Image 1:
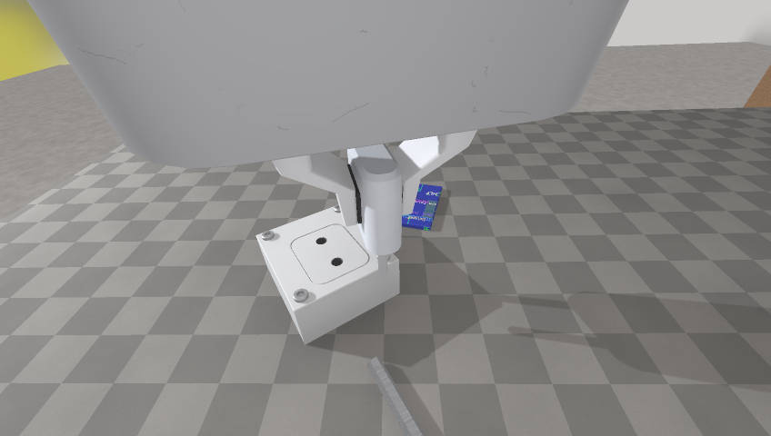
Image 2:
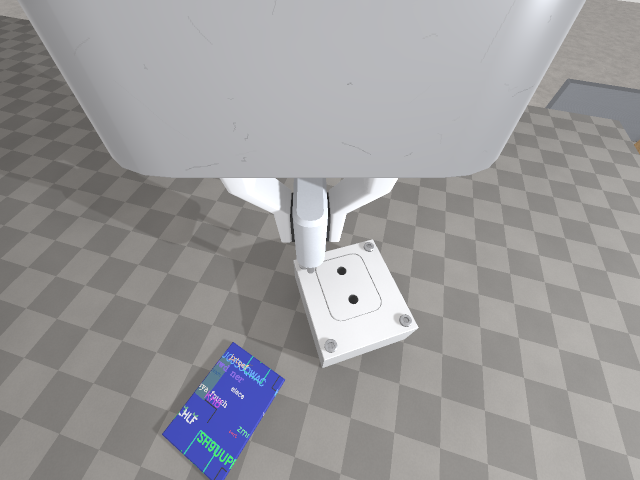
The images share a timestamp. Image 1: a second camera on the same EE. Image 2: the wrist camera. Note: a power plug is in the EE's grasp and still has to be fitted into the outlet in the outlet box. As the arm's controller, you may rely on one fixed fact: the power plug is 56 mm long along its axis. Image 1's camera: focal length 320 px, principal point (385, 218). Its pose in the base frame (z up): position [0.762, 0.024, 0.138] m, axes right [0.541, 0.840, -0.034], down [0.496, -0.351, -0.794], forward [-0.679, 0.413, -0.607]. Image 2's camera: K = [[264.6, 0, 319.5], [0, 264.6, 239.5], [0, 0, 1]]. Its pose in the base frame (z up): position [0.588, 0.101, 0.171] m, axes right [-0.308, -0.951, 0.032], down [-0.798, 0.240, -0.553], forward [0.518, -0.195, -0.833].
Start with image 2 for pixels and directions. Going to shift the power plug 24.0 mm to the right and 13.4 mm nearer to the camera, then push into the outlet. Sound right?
No. Turn the power plug 16° anticlockwise, as seen from its top. Then make that move, and guide it straight in.
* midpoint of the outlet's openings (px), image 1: (328, 250)
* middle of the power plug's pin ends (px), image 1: (377, 258)
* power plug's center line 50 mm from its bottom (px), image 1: (372, 166)
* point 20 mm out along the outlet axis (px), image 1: (323, 220)
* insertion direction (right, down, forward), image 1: [0.03, 0.79, 0.61]
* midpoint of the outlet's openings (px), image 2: (347, 284)
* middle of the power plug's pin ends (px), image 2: (310, 256)
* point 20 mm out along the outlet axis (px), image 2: (351, 269)
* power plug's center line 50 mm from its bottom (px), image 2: (310, 200)
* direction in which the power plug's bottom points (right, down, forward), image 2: [-0.02, 0.57, 0.82]
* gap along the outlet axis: 3.6 mm
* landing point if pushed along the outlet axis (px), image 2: (310, 259)
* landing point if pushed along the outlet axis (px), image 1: (378, 264)
